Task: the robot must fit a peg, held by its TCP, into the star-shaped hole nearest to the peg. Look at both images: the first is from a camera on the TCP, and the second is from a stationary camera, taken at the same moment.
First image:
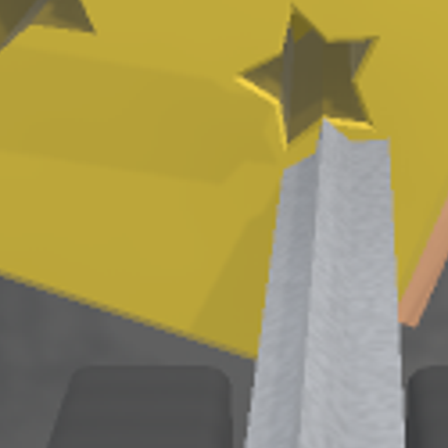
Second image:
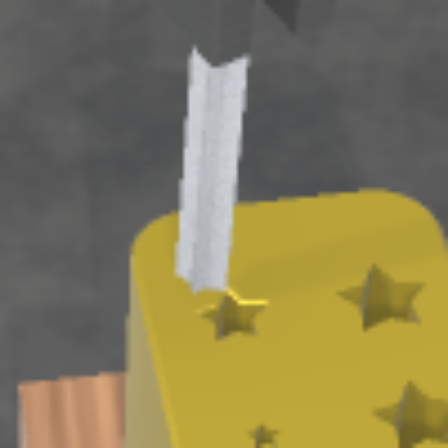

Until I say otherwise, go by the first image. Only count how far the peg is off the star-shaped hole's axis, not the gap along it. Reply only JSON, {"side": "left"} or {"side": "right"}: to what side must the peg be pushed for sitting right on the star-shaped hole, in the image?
{"side": "left"}
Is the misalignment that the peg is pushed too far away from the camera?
Yes
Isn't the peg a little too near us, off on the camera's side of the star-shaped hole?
No
